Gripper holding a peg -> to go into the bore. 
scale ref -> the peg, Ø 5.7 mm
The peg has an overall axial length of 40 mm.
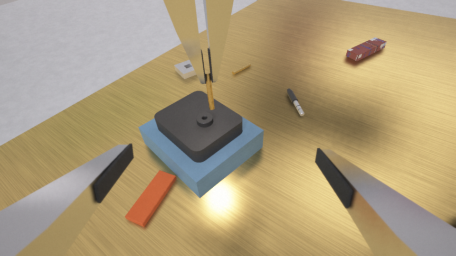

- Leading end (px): [211, 108]
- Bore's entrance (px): [204, 117]
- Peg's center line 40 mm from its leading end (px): [207, 72]
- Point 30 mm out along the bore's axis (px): [201, 96]
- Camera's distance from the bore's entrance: 28.8 cm
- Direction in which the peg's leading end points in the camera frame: [0.08, 0.84, 0.54]
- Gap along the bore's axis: 14.6 mm
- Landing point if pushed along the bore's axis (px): [213, 118]
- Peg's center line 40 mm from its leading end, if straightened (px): [208, 76]

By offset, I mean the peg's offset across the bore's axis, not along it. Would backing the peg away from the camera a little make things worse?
No

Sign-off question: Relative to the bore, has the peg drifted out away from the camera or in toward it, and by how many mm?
In toward the camera, 3.7 mm

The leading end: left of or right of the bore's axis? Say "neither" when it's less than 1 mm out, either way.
Right

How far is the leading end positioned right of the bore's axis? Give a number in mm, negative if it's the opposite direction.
9.4

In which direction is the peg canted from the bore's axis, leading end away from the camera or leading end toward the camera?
Toward

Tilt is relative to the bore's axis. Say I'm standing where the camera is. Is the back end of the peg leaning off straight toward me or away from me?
Away
